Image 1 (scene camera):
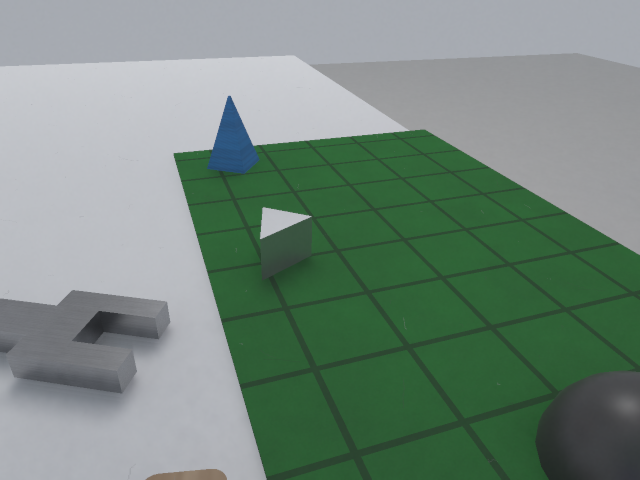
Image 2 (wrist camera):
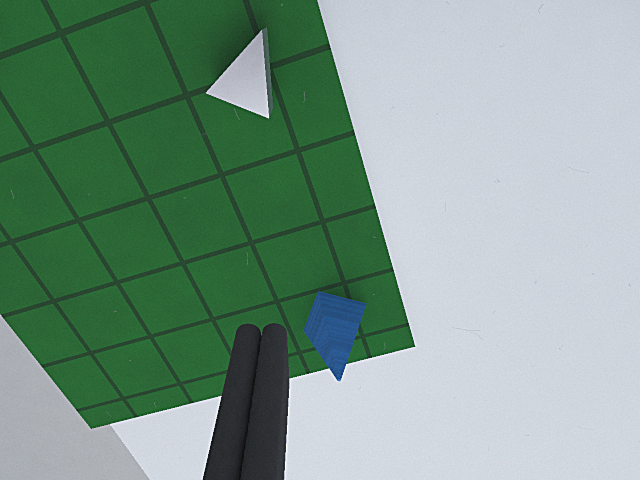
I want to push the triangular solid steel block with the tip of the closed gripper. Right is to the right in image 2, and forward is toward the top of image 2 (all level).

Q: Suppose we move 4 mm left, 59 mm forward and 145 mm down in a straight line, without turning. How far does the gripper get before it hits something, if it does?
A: All the way
